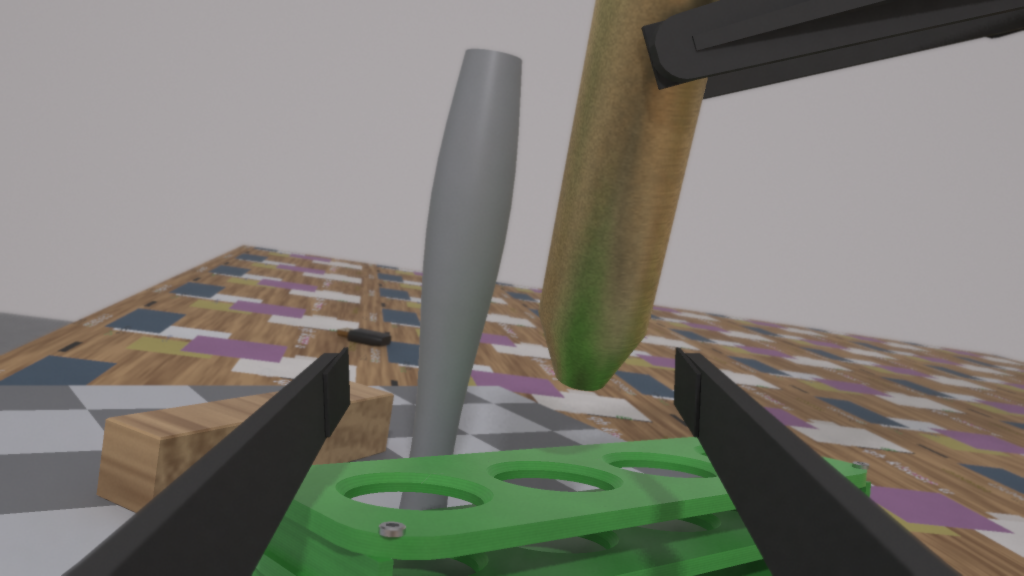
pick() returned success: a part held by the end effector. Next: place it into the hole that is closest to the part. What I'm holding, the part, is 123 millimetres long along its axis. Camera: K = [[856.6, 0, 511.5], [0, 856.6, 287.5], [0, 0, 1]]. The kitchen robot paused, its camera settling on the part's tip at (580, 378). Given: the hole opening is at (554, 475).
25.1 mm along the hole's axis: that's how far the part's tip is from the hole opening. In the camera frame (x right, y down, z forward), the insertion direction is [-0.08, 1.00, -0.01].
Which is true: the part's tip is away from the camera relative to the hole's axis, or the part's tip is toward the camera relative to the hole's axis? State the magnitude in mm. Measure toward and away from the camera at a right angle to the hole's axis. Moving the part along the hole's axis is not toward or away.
Away, 1 mm

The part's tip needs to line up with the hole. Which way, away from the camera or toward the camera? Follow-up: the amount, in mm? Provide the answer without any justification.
Toward, 1 mm

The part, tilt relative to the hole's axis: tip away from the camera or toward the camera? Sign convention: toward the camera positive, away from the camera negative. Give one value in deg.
-21.8

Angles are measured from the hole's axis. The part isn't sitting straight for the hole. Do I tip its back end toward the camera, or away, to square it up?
Away

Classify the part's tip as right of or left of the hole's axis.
Right

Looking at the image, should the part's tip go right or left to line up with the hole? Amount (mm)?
Left, 5 mm

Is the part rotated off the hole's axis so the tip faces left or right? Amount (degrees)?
Left, 6.3°

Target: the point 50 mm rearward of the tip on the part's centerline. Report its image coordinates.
(619, 191)

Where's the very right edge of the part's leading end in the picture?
(605, 382)

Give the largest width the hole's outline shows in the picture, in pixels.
122 px

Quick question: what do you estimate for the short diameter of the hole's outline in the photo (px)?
25 px

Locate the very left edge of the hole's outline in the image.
(494, 469)

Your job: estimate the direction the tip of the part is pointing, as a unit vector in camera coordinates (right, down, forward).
[-0.16, 0.92, 0.37]

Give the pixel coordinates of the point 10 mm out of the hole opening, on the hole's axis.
(557, 436)

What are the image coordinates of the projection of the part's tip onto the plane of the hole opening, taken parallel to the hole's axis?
(572, 475)
